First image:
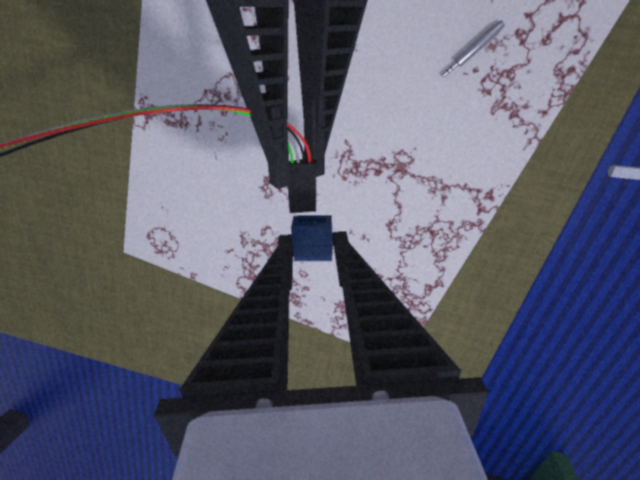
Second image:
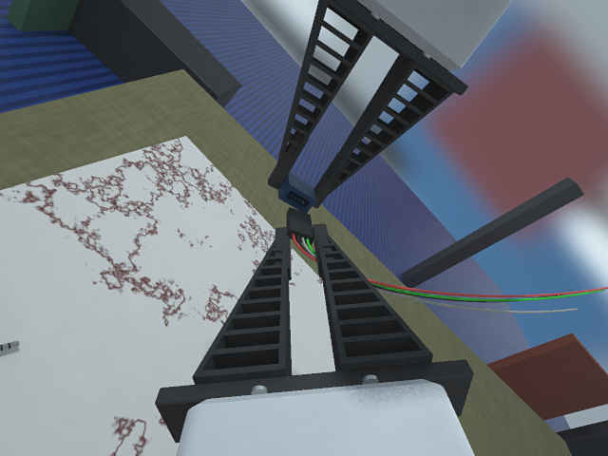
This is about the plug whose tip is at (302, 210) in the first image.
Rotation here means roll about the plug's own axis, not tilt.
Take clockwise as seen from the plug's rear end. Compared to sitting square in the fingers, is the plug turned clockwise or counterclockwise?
clockwise

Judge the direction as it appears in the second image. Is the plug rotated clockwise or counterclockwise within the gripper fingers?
clockwise
